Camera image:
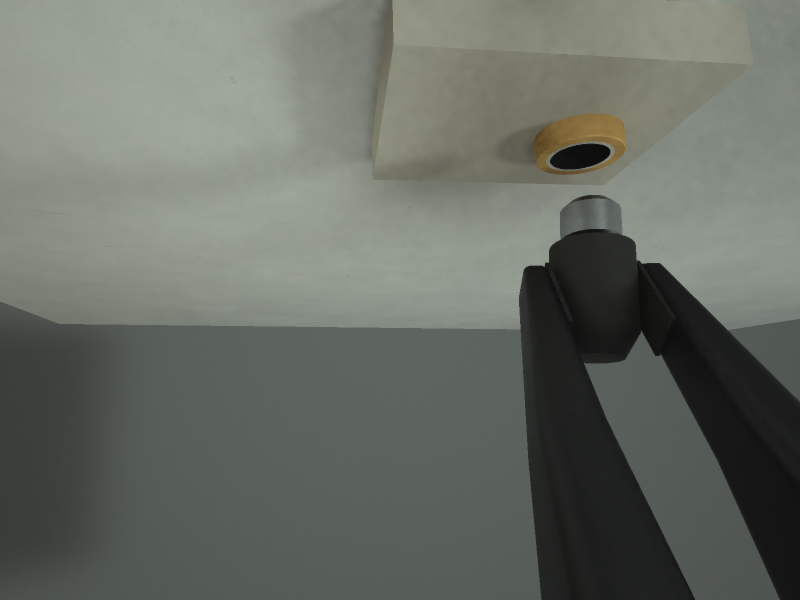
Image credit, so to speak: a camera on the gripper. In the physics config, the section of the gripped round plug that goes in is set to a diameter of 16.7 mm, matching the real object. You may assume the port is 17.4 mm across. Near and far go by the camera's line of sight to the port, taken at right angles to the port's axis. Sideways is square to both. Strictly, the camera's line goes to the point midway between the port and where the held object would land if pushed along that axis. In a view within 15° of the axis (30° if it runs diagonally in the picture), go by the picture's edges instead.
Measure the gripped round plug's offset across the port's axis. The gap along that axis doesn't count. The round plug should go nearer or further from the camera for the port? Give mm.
Further, 3.2 mm.
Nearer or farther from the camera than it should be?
nearer
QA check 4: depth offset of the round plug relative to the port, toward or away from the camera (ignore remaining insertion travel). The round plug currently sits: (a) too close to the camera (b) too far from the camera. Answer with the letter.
a
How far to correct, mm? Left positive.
1.6 mm
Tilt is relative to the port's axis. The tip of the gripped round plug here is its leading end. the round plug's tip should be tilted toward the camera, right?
yes
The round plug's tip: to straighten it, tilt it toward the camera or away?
Toward, by 7°.
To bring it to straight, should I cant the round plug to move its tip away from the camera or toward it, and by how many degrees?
Tip toward the camera, 7°
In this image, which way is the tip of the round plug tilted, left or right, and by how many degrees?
Right, 3 degrees
